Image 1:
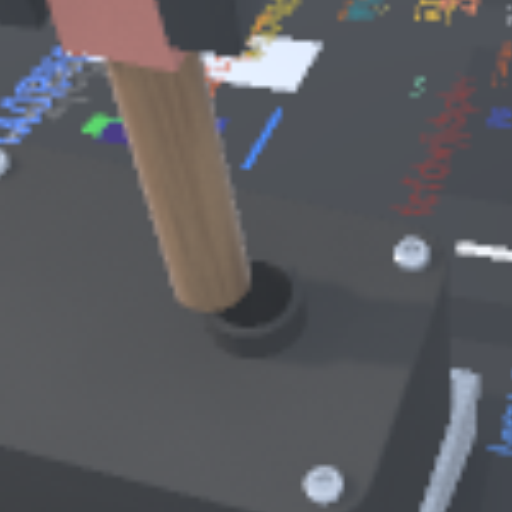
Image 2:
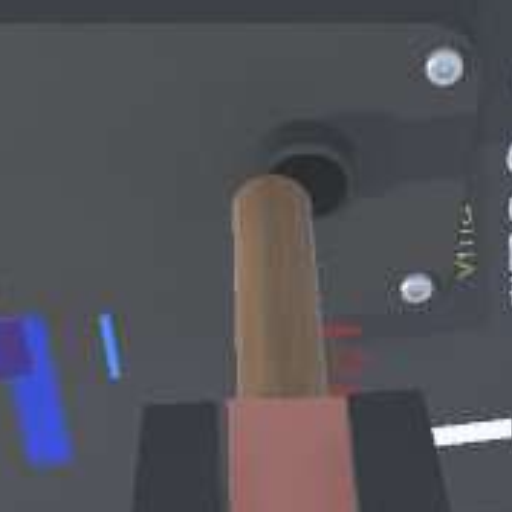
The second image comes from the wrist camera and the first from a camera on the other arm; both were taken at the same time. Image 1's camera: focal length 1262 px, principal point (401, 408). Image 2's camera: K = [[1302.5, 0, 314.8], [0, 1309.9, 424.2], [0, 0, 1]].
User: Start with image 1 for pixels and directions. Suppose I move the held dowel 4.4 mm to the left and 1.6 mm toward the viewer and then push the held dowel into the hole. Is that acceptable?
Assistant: No. That move goes the wrong way. Swing the held dowel's tail end 2° toward the viewer, pivoting on its tip. Move the held dowel 4.4 mm to the right and 1.6 mm toward the viewer. Then slide it straight in.
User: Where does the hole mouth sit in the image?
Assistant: (251, 293)
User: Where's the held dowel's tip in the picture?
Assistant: (212, 280)
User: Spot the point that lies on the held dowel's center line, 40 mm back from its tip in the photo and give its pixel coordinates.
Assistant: (147, 33)
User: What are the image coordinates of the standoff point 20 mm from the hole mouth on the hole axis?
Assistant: (225, 192)
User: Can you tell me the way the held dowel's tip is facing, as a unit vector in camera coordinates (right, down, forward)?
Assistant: [0.04, 0.55, 0.84]
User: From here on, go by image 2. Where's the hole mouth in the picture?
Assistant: (306, 187)
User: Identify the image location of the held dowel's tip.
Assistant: (271, 207)
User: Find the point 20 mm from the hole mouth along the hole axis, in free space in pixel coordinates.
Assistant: (315, 290)
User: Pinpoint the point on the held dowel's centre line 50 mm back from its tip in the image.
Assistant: (288, 498)
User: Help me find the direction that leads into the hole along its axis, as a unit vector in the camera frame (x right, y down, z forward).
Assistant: [-0.06, -0.74, 0.67]
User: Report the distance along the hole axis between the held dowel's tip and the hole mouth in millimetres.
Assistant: 2.7 mm
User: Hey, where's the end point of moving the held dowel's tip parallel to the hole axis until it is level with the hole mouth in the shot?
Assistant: (271, 194)
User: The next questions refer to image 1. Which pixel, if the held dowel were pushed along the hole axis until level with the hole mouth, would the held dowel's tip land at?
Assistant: (215, 292)
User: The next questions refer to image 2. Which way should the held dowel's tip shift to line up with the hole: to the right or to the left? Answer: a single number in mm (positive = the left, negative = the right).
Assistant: -4.7
